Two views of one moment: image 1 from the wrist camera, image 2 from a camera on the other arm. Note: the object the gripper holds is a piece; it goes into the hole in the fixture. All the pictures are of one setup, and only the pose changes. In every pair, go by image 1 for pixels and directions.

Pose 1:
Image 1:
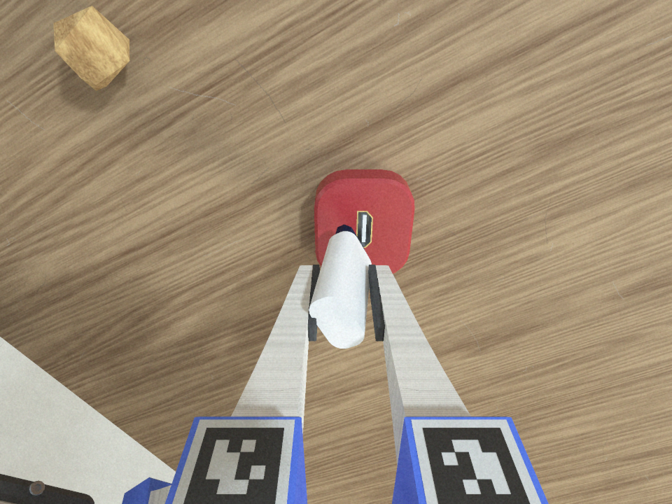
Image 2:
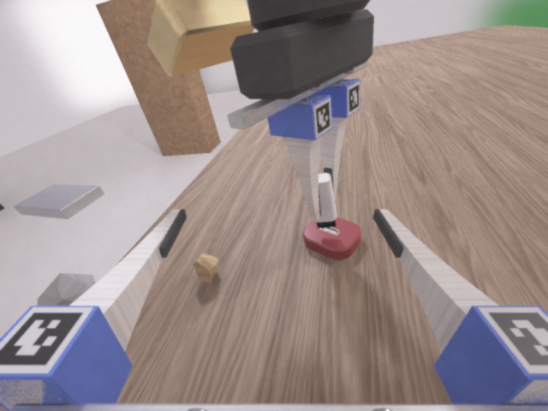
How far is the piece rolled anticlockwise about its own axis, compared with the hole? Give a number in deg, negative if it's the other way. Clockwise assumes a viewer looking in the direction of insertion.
30
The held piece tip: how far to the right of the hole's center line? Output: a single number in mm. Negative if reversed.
-4.5
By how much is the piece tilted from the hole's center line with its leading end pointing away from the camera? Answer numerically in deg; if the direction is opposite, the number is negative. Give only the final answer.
2

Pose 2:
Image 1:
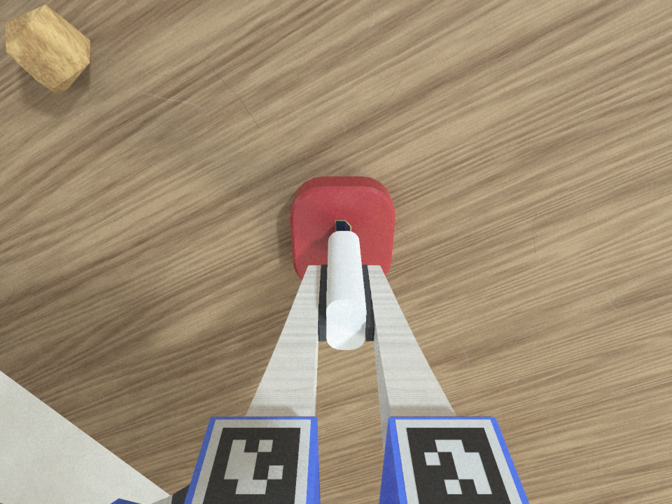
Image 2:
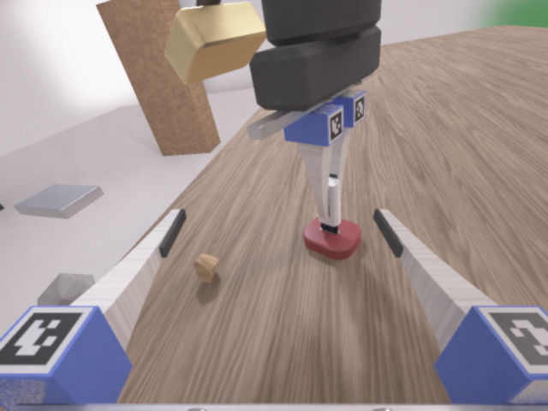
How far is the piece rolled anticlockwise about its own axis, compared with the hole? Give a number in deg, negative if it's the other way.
0
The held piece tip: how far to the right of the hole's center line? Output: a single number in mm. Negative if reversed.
0.0
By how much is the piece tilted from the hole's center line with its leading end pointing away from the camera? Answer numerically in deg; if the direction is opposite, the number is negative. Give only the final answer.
0
